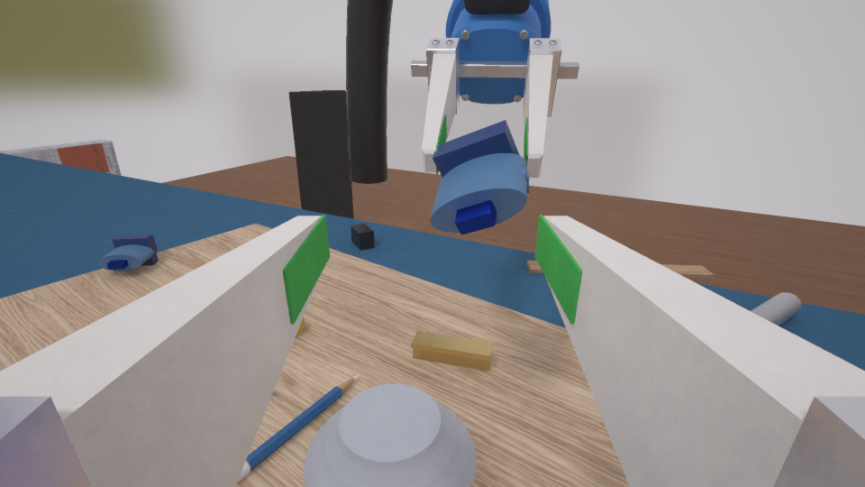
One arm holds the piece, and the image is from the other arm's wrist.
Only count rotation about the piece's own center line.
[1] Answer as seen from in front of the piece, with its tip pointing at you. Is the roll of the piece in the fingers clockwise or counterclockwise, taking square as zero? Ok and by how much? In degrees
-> 24 degrees counterclockwise
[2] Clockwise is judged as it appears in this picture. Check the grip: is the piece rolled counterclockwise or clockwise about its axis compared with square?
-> counterclockwise
